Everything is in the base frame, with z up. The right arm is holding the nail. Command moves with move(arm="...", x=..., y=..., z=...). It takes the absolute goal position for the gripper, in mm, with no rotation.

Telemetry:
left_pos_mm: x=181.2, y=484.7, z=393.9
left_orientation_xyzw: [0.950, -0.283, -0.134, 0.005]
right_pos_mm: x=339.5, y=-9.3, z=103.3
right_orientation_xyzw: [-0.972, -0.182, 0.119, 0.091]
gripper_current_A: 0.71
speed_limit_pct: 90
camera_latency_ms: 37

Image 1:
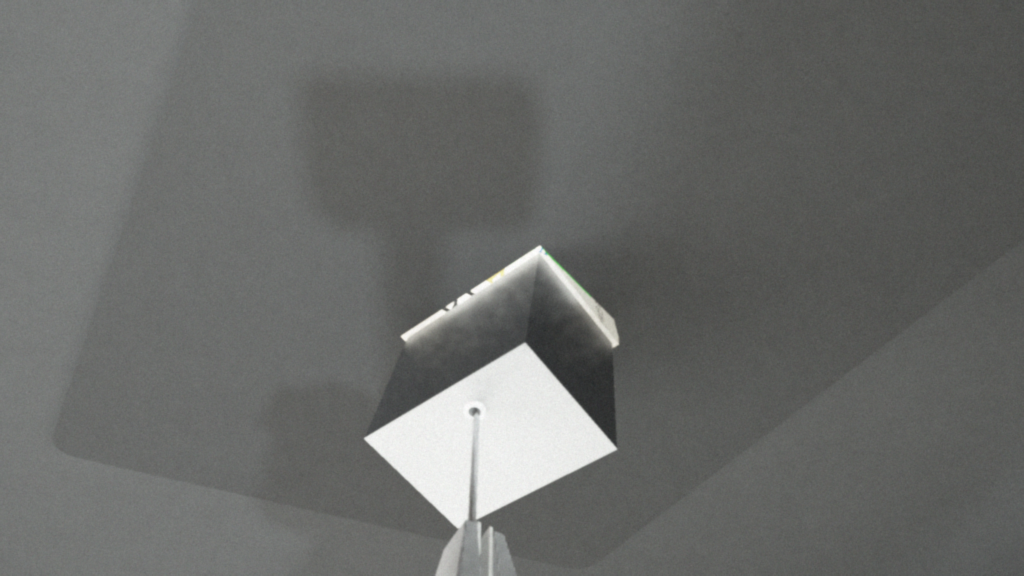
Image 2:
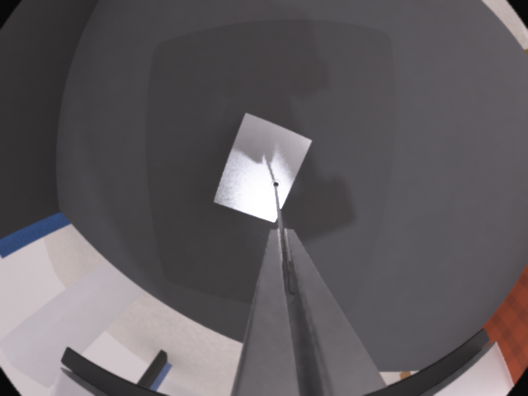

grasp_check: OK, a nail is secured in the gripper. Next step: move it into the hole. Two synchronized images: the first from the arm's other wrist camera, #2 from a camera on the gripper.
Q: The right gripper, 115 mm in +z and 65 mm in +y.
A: move(arm="right", x=339.5, y=55.7, z=218.3)
